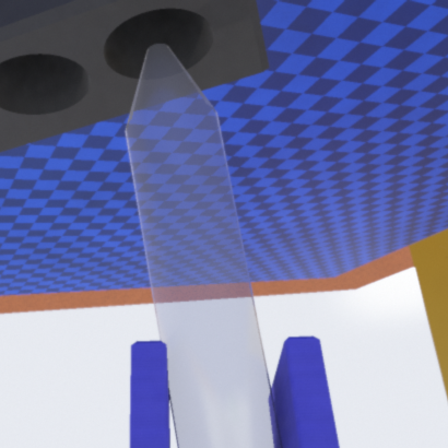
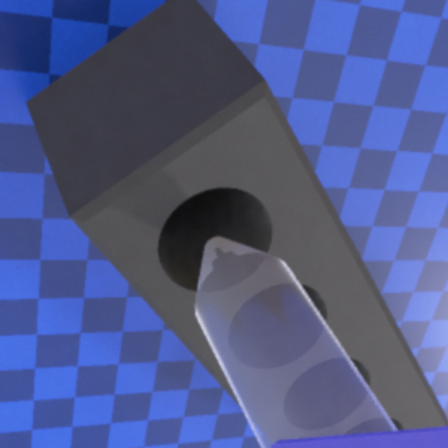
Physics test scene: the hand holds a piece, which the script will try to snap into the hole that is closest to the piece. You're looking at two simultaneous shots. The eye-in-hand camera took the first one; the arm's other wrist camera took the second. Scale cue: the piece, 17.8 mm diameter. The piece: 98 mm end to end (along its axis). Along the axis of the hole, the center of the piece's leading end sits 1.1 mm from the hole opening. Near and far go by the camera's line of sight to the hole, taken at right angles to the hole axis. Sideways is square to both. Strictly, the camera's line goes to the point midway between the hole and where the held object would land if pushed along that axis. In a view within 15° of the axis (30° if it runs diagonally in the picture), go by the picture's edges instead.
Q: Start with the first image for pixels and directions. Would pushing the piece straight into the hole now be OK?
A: Yes. It's lined up and straight, so slide it straight in.
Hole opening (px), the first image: (158, 47)
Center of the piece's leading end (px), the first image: (158, 50)
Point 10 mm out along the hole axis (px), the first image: (167, 93)
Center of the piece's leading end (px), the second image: (216, 247)
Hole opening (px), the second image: (216, 242)
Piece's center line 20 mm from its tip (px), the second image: (253, 312)
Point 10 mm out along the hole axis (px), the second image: (234, 272)
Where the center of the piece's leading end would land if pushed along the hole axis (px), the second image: (214, 244)
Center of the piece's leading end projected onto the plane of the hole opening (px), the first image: (157, 45)
